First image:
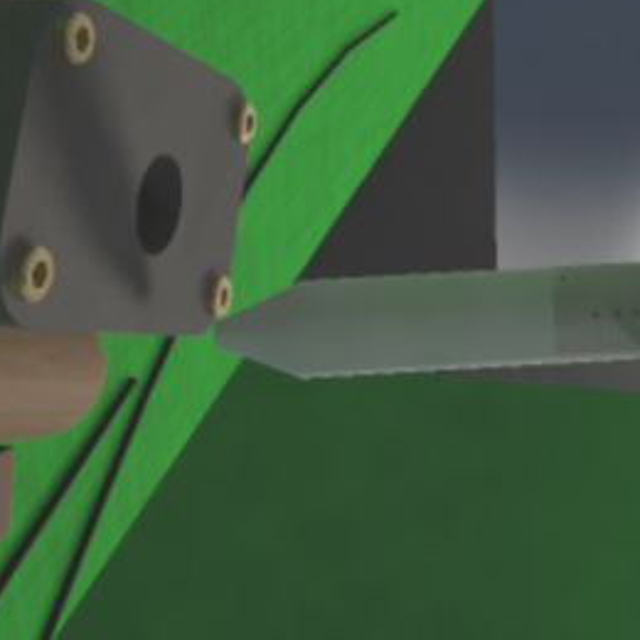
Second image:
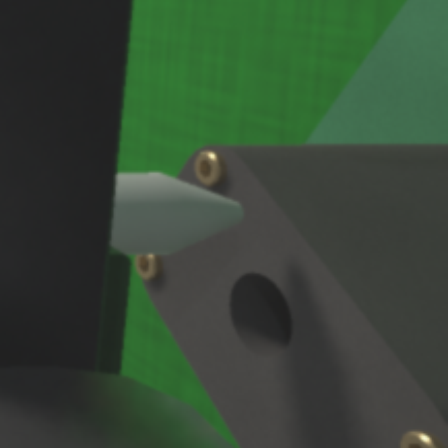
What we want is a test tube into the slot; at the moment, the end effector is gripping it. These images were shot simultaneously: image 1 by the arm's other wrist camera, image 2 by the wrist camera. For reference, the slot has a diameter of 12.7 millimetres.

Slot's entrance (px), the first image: [160, 204]
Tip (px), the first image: [215, 333]
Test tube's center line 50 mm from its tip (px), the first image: [608, 311]
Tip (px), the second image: [237, 212]
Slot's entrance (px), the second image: [259, 315]
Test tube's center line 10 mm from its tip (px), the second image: [168, 213]
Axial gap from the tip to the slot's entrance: 6.6 mm
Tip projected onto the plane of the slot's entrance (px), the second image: [278, 212]
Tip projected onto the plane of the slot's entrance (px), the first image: [166, 329]
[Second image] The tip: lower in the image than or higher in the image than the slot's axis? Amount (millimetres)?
Higher, 15.2 mm
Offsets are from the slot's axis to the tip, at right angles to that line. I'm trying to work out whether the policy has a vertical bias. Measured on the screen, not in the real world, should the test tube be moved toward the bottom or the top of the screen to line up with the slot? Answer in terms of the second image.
Bottom
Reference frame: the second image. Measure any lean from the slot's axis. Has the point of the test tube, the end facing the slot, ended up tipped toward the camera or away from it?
Toward the camera
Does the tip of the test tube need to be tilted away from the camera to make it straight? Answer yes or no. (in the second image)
yes
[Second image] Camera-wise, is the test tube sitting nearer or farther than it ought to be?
nearer
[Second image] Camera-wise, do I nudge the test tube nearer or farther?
farther
